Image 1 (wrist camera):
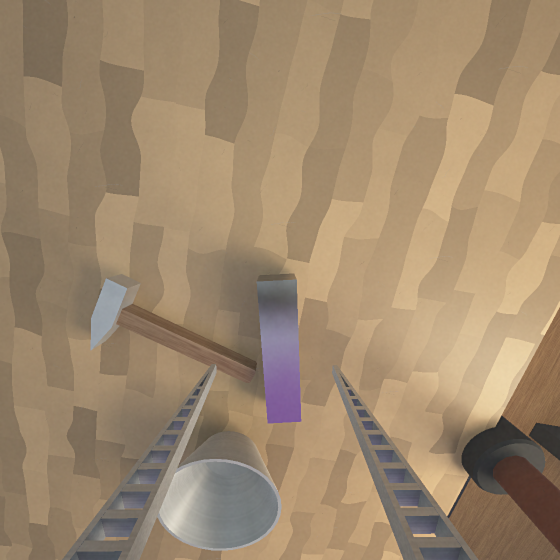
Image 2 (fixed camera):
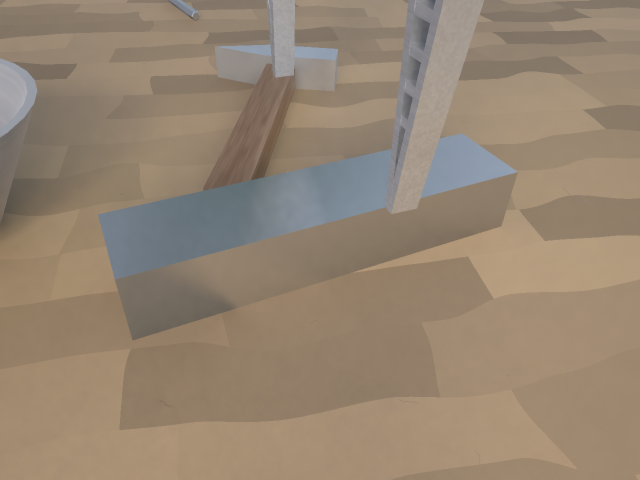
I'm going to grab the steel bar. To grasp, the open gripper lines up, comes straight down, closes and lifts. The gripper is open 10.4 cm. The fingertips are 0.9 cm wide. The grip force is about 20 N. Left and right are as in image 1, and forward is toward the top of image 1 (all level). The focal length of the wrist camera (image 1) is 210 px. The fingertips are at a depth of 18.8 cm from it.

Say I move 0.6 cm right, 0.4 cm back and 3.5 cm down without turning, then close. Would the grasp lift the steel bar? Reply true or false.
true

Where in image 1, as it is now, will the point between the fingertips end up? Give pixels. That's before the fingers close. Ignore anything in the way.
[280, 350]

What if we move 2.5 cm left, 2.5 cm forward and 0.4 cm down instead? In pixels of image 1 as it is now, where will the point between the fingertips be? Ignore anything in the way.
[245, 341]

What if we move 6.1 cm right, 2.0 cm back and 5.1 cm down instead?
[327, 355]

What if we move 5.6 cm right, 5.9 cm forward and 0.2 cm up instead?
[342, 307]

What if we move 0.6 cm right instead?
[281, 368]

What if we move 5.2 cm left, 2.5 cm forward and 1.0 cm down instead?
[217, 338]

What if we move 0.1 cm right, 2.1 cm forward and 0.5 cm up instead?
[276, 350]

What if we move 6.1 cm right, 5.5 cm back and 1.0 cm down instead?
[336, 409]
